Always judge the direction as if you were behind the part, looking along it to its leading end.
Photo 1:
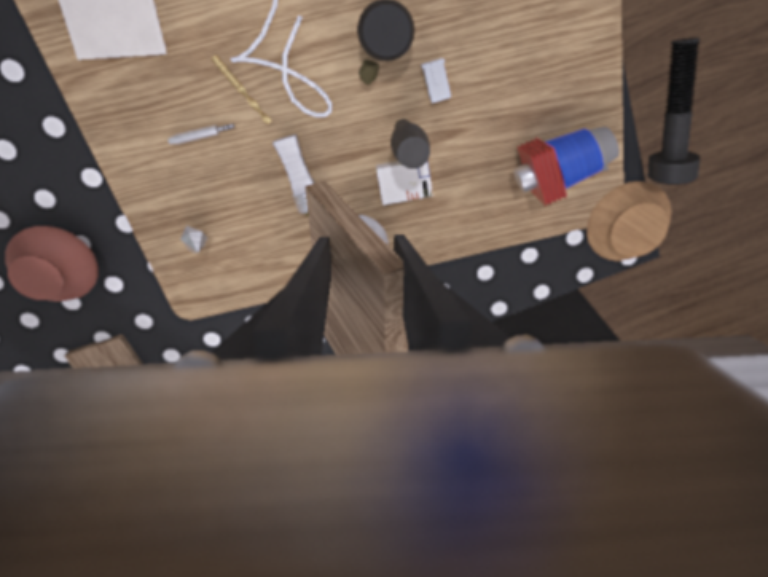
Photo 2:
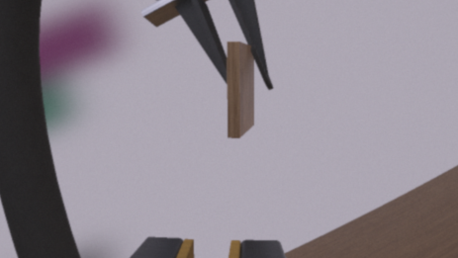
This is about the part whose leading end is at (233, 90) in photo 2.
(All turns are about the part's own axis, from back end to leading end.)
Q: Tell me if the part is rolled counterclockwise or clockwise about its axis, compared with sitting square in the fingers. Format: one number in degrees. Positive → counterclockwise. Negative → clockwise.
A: +25
